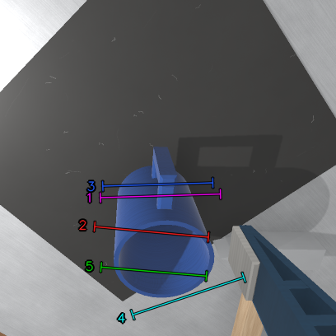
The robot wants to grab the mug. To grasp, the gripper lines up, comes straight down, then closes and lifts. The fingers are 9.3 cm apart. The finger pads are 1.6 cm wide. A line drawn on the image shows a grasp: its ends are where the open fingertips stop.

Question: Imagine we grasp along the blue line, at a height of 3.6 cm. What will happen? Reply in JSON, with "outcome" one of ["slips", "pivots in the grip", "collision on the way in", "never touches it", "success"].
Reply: {"outcome": "success"}
